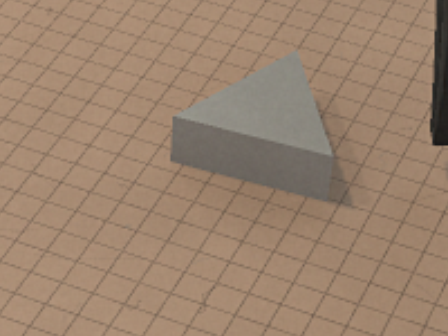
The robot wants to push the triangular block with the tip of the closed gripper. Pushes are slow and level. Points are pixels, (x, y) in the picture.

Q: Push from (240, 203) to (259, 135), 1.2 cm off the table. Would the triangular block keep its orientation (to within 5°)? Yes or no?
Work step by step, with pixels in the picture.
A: In the picture, it goes mostly up.
The center of mass is at (265, 129). Projected to the push's height, it's at (266, 123).
The push's line passes through the center of mass.
Pushing up, through the center of mass, slides it with almost no turn.
Answer: Yes
